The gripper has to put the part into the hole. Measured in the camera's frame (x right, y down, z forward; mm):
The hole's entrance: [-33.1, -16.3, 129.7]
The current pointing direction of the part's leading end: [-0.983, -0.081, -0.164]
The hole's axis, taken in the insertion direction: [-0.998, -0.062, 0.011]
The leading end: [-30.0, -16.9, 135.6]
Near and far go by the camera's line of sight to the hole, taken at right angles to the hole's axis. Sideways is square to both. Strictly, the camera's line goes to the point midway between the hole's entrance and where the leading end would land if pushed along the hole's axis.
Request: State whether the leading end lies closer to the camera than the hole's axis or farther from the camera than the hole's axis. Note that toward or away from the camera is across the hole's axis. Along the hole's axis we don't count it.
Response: Farther
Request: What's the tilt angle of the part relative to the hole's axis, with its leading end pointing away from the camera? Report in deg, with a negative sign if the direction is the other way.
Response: -10
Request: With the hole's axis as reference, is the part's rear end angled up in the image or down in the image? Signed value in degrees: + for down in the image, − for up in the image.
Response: 2
